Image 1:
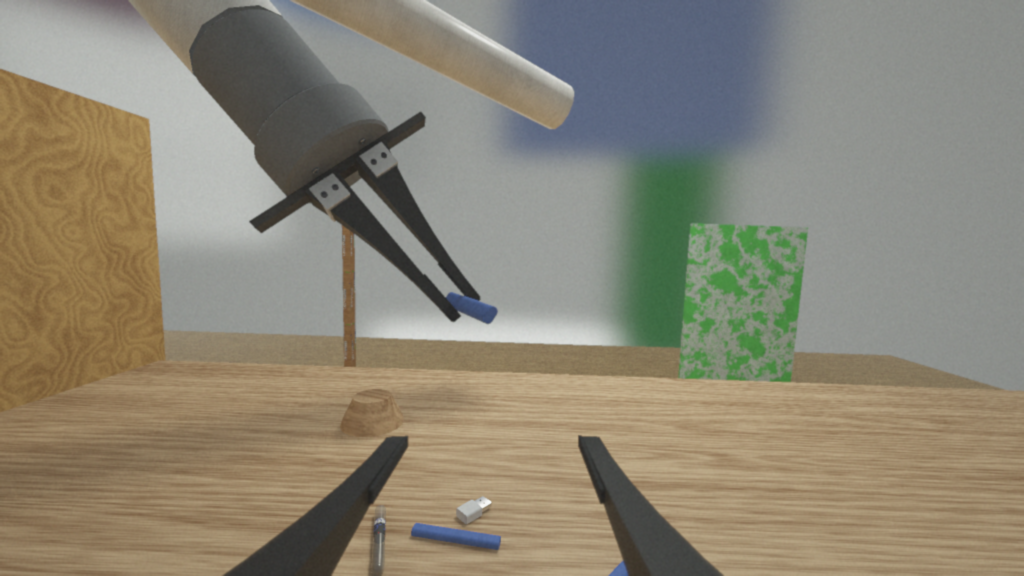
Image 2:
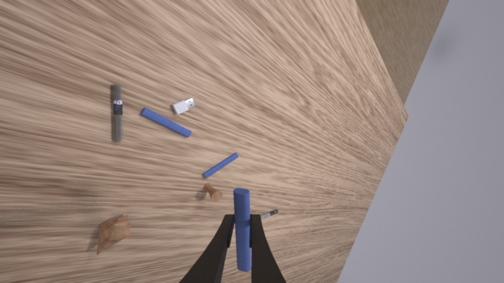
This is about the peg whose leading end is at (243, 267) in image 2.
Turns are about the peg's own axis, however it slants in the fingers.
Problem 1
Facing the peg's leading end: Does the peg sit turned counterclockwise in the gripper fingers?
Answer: Yes
